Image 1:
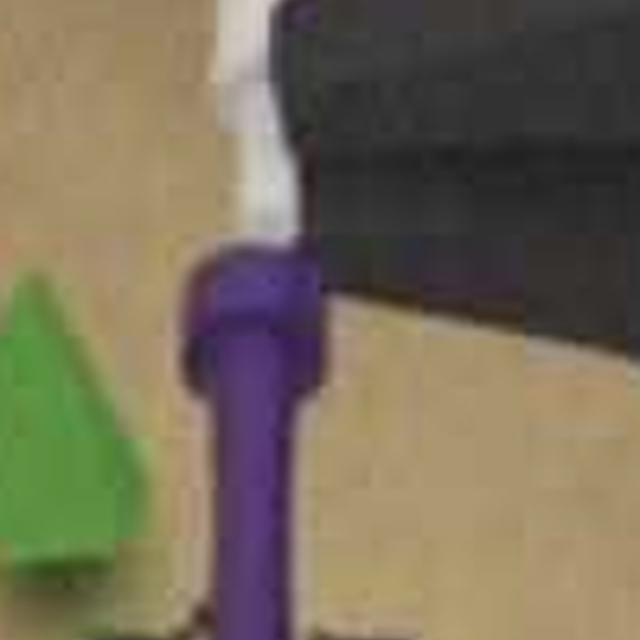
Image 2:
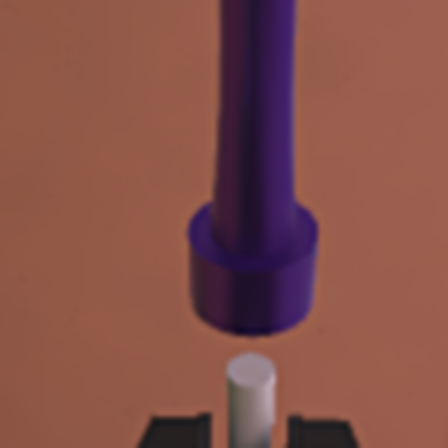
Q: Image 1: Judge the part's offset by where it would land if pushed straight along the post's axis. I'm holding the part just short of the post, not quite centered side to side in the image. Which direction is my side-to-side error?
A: Leftward.
